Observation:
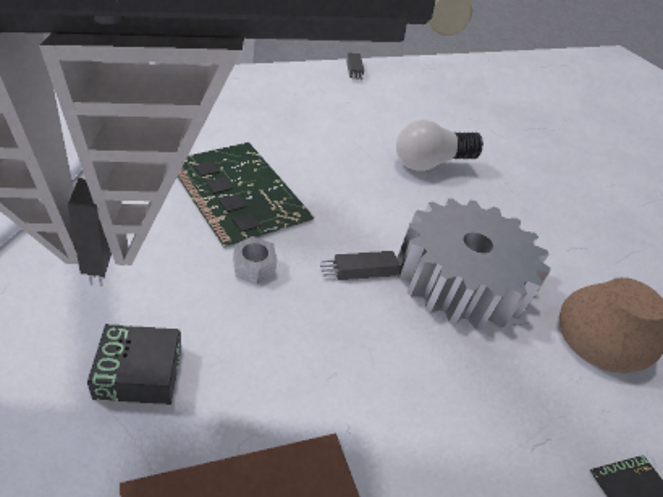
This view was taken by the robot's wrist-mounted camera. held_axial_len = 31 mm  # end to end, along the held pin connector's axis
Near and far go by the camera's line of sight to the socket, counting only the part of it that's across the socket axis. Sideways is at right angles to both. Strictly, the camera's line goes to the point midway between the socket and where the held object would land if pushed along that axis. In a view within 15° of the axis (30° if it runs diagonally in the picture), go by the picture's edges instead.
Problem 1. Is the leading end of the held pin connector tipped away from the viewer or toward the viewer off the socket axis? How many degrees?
Away, 6°
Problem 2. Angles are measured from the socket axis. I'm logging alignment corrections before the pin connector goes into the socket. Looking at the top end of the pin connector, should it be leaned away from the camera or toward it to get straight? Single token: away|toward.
away
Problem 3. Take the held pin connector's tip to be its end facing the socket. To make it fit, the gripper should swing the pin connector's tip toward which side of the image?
Right
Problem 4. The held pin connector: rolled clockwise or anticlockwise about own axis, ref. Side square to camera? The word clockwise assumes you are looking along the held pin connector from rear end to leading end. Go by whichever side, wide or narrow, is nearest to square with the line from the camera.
Clockwise
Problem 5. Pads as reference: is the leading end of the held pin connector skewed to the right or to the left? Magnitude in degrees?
Left, 9°
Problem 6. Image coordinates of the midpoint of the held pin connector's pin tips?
(98, 277)
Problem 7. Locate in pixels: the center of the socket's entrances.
(122, 348)
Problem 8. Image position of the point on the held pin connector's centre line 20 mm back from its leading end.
(91, 226)
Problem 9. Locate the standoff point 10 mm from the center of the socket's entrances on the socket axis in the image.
(119, 329)
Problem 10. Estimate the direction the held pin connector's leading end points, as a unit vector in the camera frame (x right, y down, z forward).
[-0.17, 0.64, 0.75]
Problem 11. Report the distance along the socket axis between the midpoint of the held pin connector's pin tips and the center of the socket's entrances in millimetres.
34 mm
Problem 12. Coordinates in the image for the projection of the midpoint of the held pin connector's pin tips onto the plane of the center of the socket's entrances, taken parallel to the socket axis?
(115, 350)
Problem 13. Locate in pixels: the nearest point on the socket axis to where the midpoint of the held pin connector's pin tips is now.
(108, 275)
